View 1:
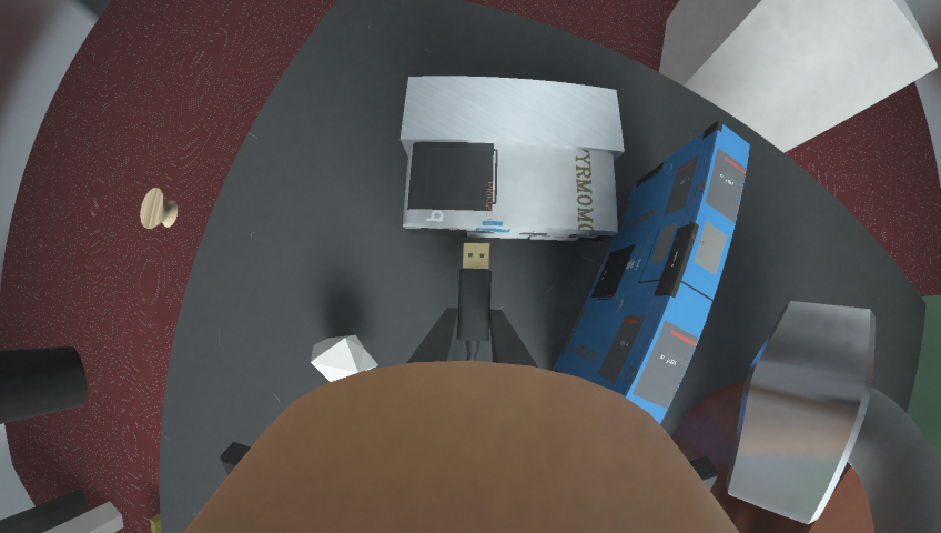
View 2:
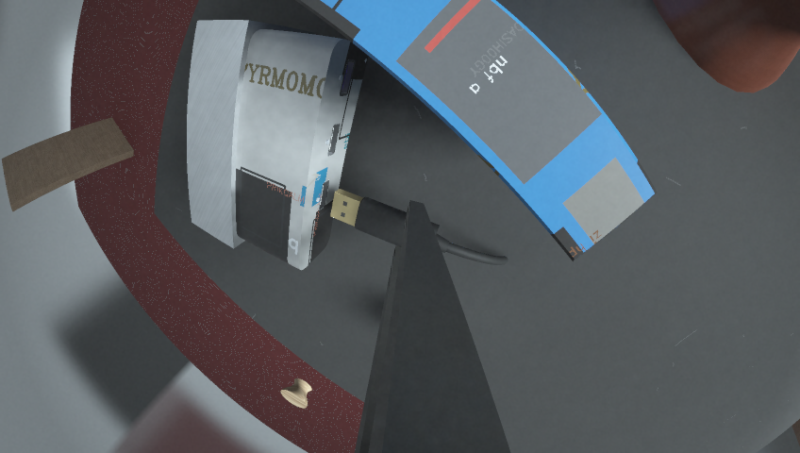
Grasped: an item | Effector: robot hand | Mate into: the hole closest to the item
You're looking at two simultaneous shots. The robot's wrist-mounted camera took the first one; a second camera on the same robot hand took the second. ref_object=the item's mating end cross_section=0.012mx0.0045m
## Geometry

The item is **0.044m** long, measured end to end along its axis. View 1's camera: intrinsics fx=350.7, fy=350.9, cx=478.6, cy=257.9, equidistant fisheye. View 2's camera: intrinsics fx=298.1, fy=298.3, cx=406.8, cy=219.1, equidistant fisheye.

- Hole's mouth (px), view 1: (480, 231)
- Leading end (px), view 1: (476, 243)
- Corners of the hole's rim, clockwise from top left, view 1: (466, 230), (493, 231), (493, 233), (466, 232)
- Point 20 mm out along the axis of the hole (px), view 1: (478, 275)
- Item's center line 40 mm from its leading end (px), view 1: (473, 330)
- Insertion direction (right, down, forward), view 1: [0.03, -0.99, 0.12]
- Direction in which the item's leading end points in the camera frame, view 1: [0.04, -0.99, 0.10]
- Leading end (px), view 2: (334, 202)
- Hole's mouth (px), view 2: (323, 195)
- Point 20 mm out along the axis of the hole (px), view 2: (365, 212)
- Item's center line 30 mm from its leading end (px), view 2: (400, 228)
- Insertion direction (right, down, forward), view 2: [-0.92, -0.37, 0.12]
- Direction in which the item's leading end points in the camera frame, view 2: [-0.93, -0.36, 0.10]
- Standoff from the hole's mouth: 0.0054 m
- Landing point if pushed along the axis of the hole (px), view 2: (323, 198)
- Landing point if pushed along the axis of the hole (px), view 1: (476, 231)
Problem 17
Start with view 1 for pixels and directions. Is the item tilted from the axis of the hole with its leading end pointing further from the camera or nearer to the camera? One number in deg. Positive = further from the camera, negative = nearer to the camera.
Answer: -1
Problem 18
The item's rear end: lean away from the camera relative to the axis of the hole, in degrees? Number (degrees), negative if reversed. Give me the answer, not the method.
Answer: 1
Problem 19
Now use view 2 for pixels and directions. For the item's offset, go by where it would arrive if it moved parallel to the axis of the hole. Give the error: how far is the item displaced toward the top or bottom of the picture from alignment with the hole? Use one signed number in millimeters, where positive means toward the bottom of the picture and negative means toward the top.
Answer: +1.1 mm
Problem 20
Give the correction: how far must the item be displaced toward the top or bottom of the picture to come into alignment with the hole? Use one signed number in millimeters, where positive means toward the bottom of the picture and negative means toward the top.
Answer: -1.1 mm
